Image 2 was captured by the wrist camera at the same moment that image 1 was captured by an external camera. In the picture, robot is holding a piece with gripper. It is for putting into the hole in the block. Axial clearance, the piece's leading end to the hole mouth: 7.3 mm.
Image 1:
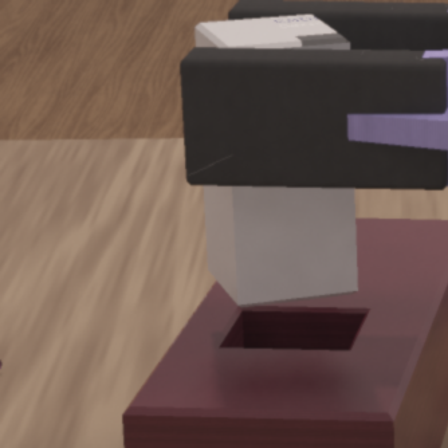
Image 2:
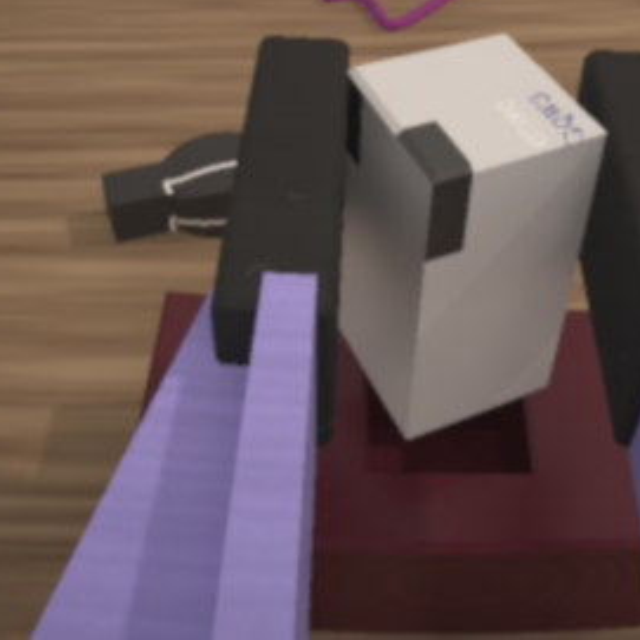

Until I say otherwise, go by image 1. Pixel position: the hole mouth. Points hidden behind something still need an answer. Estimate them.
[293, 327]

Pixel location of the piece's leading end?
[282, 284]

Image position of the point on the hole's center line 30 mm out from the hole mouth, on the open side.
[286, 137]

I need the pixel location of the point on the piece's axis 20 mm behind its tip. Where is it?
[276, 157]

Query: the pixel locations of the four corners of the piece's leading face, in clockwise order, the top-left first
[213, 274], [320, 262], [352, 294], [241, 307]

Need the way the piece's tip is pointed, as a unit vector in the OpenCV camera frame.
[-0.01, 0.94, 0.34]

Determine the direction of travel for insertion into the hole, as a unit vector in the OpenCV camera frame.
[-0.01, 0.95, 0.32]

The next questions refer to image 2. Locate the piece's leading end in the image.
[440, 360]

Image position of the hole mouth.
[447, 404]

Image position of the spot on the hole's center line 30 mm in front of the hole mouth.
[476, 232]

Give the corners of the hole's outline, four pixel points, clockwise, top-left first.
[368, 342], [518, 346], [533, 470], [366, 467]

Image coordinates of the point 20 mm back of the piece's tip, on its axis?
[456, 242]

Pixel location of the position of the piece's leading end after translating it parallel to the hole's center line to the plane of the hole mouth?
[435, 397]

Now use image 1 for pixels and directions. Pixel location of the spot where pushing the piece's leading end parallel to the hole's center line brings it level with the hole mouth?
[283, 330]

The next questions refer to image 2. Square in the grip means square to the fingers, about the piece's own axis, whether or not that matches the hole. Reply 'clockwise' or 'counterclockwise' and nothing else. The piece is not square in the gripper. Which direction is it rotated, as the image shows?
counterclockwise

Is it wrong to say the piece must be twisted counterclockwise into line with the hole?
Yes

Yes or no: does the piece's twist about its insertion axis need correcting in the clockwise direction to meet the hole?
Yes

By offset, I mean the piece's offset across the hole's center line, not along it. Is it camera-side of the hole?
No.

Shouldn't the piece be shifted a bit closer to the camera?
Yes
